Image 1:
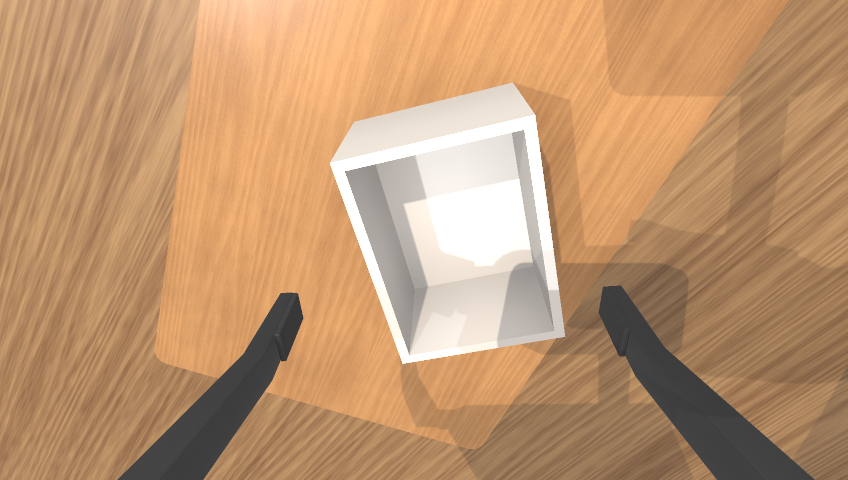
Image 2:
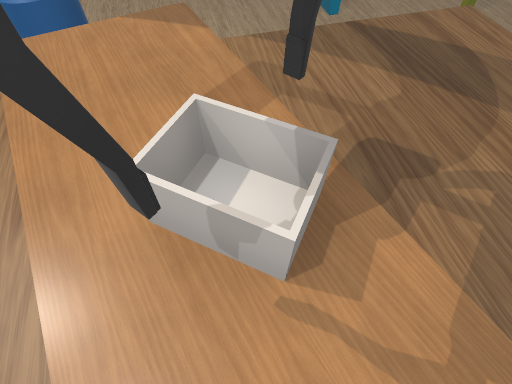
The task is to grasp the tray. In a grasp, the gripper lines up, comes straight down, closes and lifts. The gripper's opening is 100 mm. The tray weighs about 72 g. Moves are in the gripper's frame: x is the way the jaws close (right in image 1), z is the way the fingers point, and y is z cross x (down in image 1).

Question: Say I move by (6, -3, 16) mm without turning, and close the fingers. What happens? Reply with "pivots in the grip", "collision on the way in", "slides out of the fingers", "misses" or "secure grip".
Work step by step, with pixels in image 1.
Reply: Open fingertips: (328, 272) and (606, 266)
Their height above the table: 59 mm
Way in: clear.
Between the pads: nothing. They close 7 mm short of it.
Answer: misses

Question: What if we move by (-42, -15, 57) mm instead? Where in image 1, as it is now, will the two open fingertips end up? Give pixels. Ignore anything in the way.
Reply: (234, 200) and (464, 193)

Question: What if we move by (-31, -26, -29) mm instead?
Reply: (139, 296) and (522, 288)

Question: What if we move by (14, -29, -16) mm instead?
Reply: (318, 255) and (684, 246)

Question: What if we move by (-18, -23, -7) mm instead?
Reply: (224, 260) and (556, 252)

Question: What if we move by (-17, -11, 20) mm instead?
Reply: (266, 249) and (540, 242)

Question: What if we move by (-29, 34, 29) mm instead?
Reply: (266, 328) and (499, 324)

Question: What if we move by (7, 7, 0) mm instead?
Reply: (324, 321) and (618, 316)
